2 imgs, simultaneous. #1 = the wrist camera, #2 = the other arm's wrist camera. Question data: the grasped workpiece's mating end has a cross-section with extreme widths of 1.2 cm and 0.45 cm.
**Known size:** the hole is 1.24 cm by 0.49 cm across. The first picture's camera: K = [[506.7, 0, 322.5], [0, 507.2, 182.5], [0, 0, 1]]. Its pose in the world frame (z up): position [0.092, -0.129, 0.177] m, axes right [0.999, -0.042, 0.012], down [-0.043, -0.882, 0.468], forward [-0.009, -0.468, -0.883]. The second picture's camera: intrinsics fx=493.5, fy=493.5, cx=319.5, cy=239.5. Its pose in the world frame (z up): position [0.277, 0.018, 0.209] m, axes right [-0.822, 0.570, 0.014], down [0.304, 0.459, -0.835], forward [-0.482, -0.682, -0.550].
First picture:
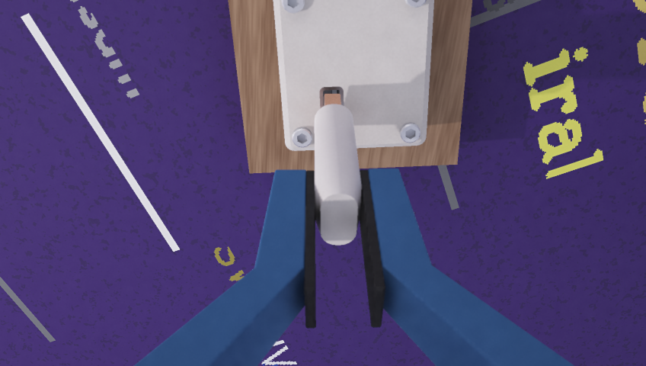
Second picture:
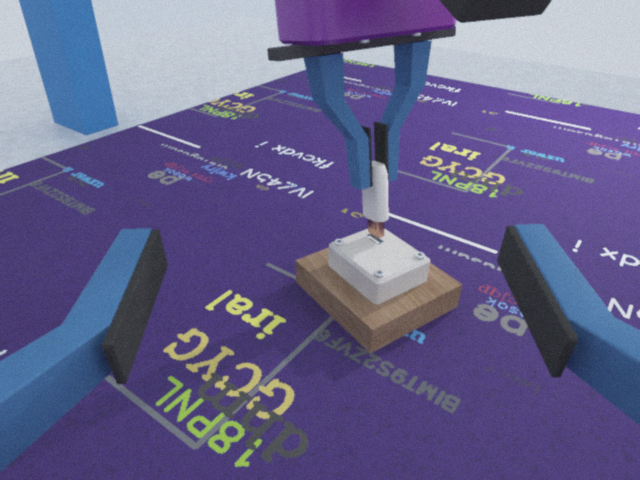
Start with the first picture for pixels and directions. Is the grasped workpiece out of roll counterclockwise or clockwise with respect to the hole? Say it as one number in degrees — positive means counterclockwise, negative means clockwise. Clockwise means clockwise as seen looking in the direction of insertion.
-2

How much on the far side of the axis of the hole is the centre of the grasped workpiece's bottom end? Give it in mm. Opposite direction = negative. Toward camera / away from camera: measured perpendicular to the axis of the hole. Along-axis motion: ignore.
-0.7

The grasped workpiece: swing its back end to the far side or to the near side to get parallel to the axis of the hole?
Near side

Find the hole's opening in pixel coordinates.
[332, 110]

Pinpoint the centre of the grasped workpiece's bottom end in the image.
[332, 112]

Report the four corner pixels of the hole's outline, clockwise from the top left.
[322, 90], [339, 89], [341, 129], [324, 130]

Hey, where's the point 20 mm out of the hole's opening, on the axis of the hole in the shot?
[334, 137]

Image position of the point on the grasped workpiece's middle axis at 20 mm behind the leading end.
[334, 150]

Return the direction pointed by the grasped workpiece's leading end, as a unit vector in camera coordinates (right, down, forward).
[-0.02, -0.61, 0.80]

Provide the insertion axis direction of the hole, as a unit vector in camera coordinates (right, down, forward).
[-0.01, -0.47, 0.88]

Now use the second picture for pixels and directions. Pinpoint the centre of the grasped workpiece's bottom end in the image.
[376, 234]

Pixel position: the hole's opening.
[374, 238]

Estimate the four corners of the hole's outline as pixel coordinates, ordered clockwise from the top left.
[365, 235], [371, 232], [384, 241], [378, 243]

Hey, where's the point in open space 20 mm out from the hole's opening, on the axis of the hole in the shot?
[377, 211]

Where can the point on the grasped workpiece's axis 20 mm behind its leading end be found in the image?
[375, 205]

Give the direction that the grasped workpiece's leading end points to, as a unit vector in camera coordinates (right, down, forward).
[0.08, 0.90, 0.43]

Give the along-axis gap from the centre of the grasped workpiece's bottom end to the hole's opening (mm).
3.4

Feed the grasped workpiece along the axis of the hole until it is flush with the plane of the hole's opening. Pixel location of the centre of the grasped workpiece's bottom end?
[375, 238]

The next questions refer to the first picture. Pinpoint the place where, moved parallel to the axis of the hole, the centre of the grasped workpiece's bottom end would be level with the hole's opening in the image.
[331, 108]

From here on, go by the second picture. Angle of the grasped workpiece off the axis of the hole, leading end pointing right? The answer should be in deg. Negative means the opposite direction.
6
